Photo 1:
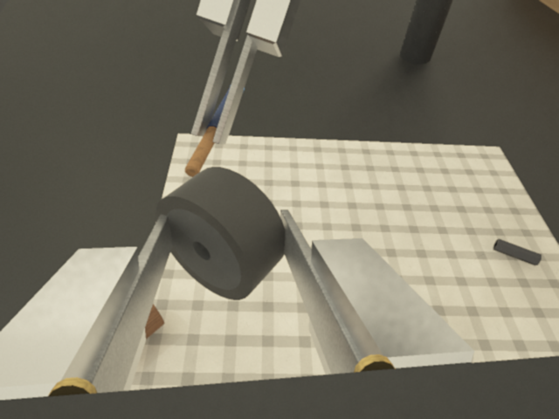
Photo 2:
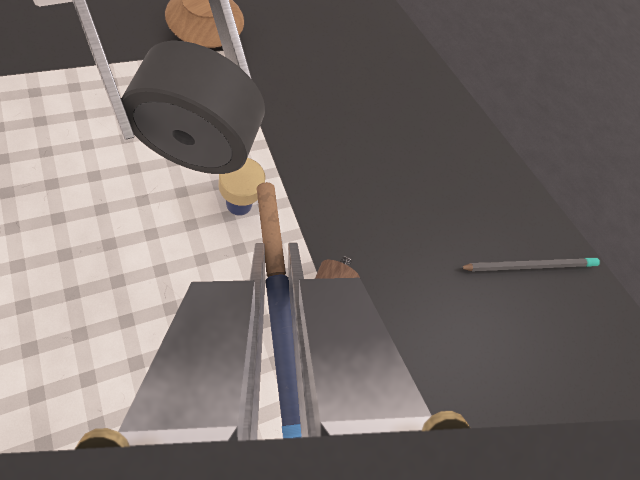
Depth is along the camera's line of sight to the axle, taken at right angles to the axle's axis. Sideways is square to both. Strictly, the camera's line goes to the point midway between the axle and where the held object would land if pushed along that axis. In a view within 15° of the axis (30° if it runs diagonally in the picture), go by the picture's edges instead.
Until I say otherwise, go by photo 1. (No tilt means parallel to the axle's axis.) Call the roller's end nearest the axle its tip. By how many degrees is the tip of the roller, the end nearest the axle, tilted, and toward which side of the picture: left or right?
23° to the right

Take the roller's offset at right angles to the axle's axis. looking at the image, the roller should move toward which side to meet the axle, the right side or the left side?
the left side

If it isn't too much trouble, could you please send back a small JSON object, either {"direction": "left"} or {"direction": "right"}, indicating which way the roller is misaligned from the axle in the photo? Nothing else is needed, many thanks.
{"direction": "right"}
